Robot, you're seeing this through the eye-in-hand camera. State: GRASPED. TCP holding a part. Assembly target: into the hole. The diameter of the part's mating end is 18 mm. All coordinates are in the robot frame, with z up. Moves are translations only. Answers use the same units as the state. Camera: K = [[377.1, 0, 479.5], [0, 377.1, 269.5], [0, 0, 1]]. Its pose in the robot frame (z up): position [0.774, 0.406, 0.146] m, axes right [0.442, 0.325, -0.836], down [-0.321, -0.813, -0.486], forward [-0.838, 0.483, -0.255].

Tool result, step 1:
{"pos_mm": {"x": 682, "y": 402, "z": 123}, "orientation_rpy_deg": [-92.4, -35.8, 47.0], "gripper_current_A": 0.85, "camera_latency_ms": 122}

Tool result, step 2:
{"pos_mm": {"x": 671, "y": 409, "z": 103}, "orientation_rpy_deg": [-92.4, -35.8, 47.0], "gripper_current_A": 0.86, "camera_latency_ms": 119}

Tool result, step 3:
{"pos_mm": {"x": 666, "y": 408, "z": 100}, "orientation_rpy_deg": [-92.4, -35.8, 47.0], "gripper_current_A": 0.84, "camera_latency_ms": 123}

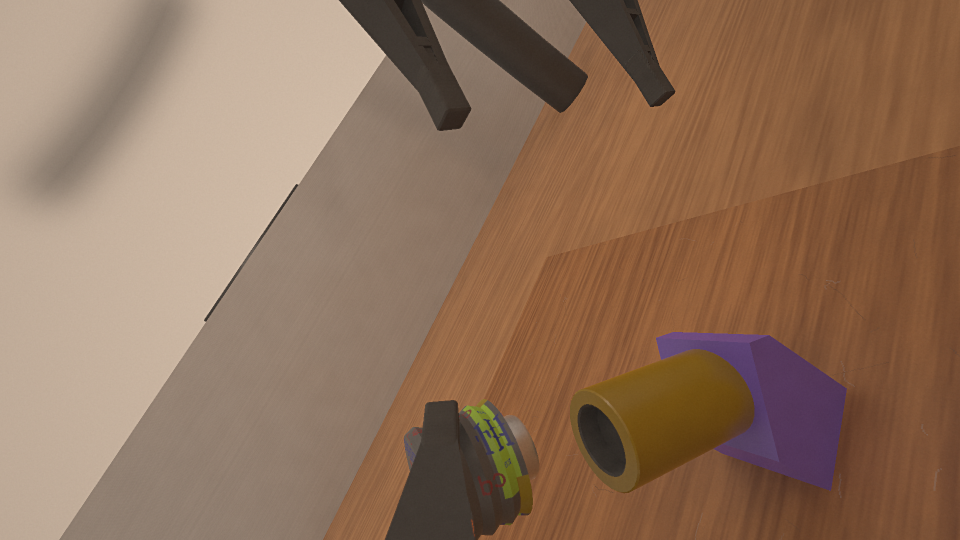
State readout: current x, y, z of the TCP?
{"x": 666, "y": 408, "z": 100}
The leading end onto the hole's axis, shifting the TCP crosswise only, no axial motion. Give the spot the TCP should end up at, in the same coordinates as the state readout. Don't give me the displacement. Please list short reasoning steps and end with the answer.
Now at {"x": 666, "y": 408, "z": 100}
Move by {"x": 12, "y": -4, "z": -1}
x: 666 + 12 = 678
y: 408 - 4 = 404
z: 100 - 1 = 99
Answer: {"x": 678, "y": 404, "z": 99}
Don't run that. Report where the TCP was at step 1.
{"x": 682, "y": 402, "z": 123}
